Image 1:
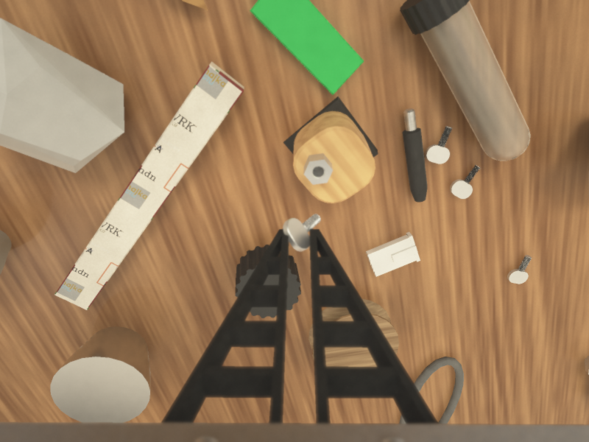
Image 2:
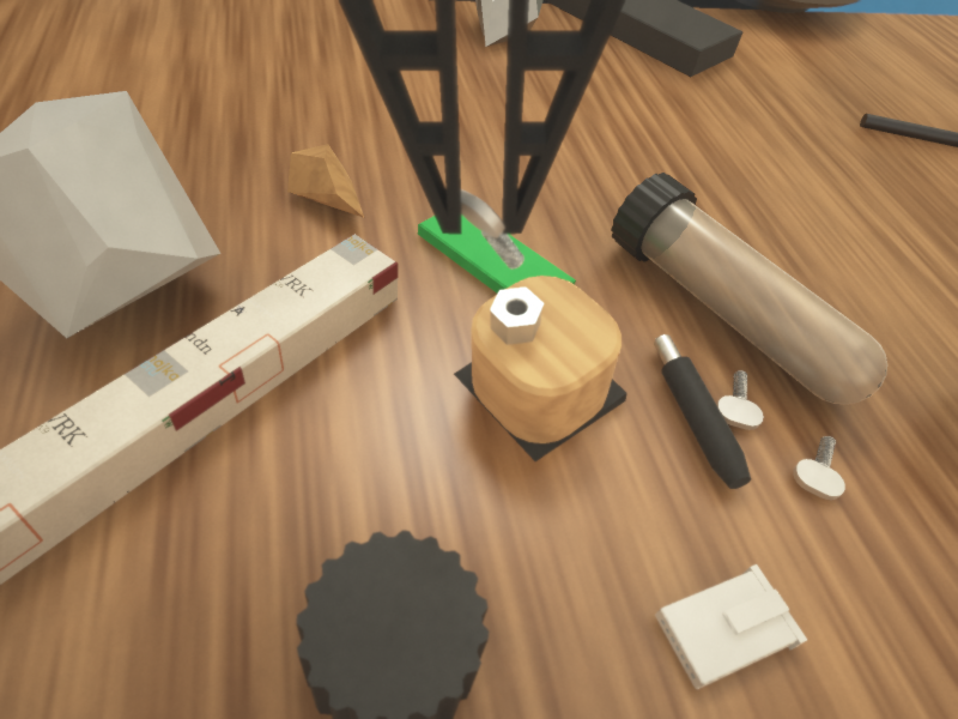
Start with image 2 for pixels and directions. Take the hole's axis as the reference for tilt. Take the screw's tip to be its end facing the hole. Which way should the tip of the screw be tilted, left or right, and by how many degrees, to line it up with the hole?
Left, 31 degrees
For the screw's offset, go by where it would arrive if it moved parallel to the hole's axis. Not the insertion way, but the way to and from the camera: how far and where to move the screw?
9 mm farther from the camera
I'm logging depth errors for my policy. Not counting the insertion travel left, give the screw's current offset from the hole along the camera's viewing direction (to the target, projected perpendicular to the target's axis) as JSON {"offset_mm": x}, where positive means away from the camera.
{"offset_mm": -9}
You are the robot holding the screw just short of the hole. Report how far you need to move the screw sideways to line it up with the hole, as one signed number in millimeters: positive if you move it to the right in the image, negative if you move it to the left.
+1 mm
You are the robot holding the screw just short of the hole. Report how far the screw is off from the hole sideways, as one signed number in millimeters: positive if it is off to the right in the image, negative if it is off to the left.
-1 mm
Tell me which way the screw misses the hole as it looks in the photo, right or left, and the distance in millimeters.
Left, 1 millimeter
